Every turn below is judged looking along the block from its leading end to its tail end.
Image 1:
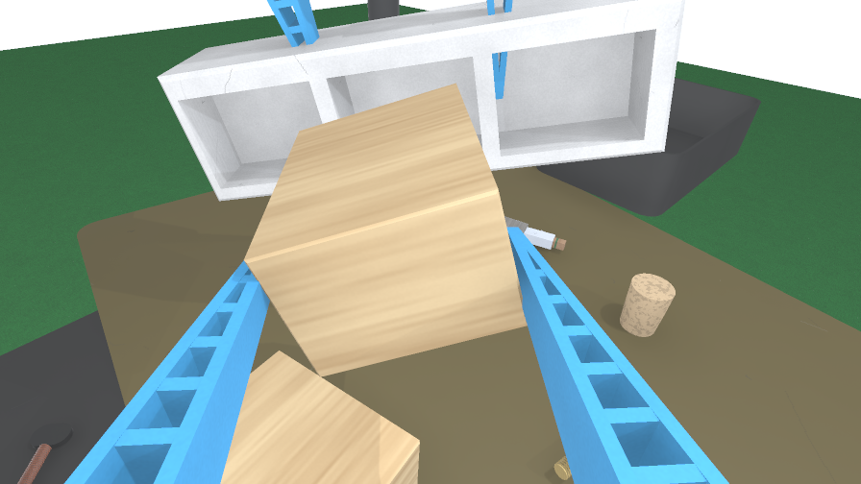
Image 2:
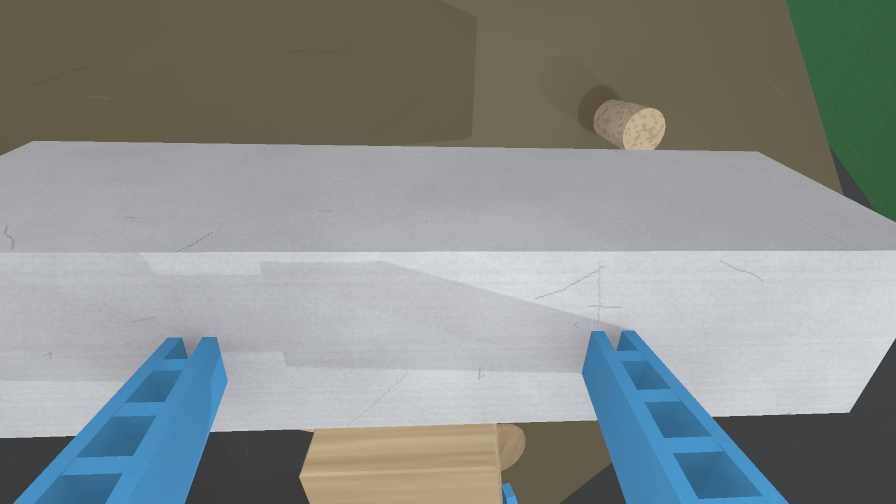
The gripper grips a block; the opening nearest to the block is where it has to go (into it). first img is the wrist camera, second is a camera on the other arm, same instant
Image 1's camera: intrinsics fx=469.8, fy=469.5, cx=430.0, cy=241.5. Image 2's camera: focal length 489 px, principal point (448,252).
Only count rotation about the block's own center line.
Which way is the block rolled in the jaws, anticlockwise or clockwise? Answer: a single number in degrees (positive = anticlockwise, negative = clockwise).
-17
